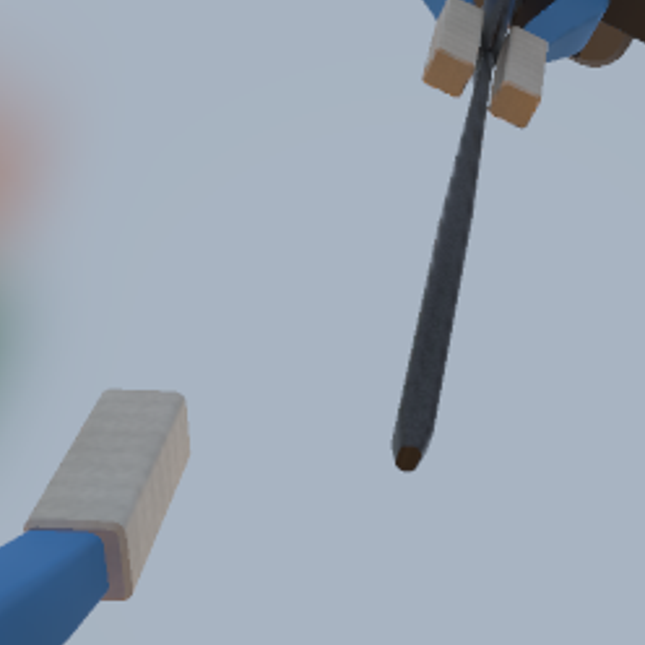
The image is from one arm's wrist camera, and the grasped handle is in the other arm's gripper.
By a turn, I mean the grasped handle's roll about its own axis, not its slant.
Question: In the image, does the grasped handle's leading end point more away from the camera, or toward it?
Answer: toward
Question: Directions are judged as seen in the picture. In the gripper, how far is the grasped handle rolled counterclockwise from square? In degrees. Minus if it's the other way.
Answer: 10
